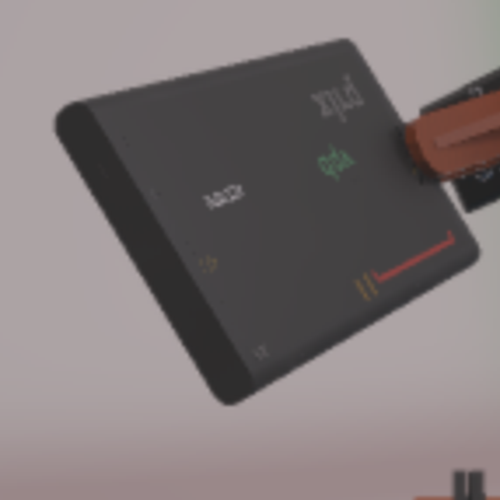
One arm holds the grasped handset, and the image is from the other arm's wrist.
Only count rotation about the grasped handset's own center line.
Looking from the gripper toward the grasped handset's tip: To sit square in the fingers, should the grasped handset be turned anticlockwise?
yes
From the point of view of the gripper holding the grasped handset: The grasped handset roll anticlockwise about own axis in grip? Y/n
no
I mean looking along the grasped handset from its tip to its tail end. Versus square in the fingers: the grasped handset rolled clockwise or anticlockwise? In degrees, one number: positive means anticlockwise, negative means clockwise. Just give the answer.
7
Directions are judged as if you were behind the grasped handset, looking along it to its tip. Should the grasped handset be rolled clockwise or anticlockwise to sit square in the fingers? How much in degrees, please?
7° anticlockwise
